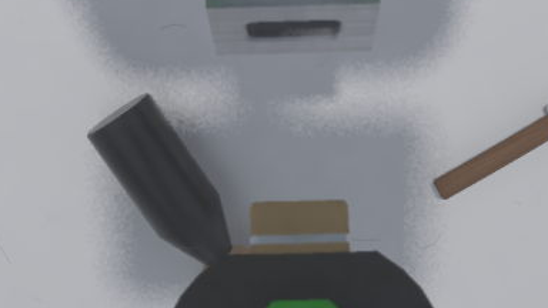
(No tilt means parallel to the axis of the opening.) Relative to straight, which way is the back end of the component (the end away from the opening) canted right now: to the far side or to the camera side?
Far side
